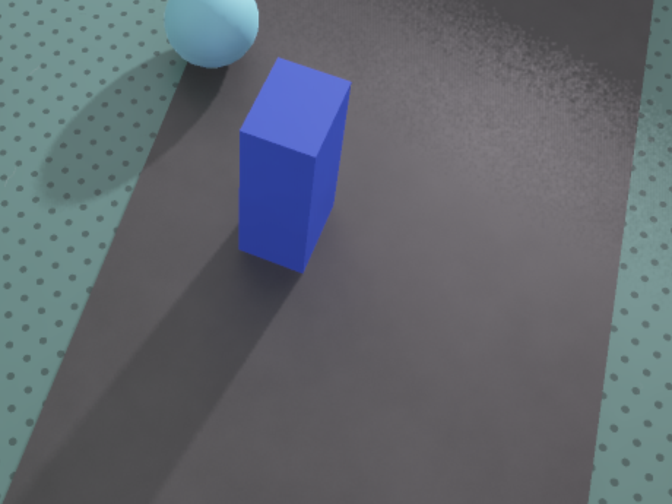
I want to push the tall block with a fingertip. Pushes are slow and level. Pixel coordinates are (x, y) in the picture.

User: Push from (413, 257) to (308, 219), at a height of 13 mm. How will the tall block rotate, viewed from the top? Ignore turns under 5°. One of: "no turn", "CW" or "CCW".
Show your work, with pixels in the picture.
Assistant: In the picture, it goes mostly left.
The center of mass is at (291, 171). Projected to the push's height, it's at (287, 212).
The push's line passes through the center of mass.
Pushing left, through the center of mass, slides it with almost no turn.
Answer: no turn
